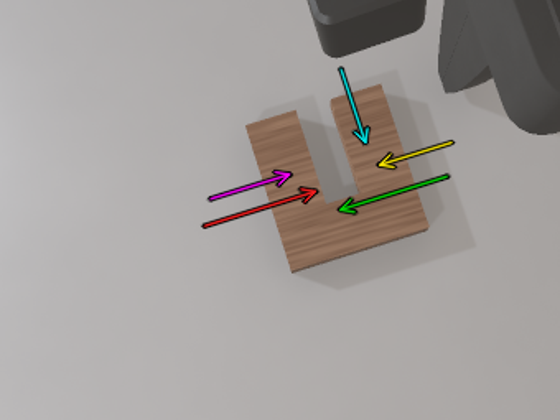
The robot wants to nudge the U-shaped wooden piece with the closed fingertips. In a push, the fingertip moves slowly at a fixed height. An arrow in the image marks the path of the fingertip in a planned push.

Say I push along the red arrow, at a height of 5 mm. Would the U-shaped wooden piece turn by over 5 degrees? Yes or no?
No
